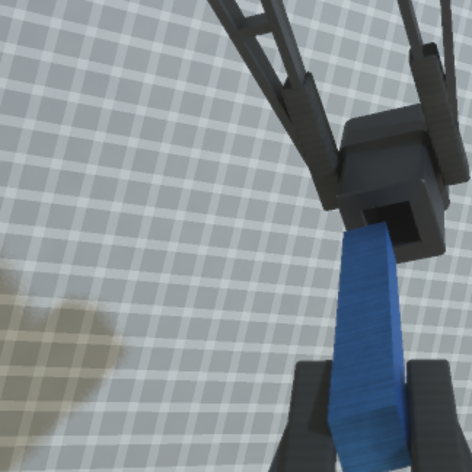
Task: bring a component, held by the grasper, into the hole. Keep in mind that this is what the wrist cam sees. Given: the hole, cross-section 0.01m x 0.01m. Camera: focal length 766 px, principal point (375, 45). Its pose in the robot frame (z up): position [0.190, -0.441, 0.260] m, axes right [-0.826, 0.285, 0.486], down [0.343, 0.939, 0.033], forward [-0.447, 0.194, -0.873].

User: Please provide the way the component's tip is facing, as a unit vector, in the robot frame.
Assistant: [-0.49, 0.04, -0.87]

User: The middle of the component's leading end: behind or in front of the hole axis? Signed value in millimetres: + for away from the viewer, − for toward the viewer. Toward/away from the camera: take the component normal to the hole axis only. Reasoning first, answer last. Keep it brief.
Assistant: Tip at (369, 246), hole at (391, 226)
Gap along the axis ≈ 6.3 mm
Pushed straight in, it lands at (371, 228)
Its miss has a component of 3.9 px away from the viewer
Scale that way ≈ 4.05 px/mm
Offset = 3.9 / 4.05 = 1.0 mm
Answer: 1.0

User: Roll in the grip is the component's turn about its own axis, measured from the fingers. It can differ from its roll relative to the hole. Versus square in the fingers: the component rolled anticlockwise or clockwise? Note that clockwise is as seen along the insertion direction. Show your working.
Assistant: Across its tip, its midline runs from (348, 251) to (390, 241)
Square in the fingers, that would run from (348, 246) to (391, 246)
So it's rolled about 14° anticlockwise
Answer: anticlockwise

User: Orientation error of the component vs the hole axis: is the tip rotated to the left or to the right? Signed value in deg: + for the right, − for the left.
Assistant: -3

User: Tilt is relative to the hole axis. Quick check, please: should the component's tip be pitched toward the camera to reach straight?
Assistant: Yes

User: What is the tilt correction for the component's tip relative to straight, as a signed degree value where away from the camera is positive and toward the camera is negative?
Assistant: -12°

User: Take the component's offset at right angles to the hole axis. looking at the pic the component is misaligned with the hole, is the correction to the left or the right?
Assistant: to the right

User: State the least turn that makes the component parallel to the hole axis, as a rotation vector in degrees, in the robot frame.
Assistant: [-9, 7, 5]
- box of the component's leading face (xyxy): [343, 221, 396, 271]
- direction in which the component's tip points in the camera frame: [-0.01, -0.15, 0.99]
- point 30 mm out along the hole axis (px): (384, 326)
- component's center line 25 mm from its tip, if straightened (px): (360, 334)
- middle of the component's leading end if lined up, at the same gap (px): (390, 244)
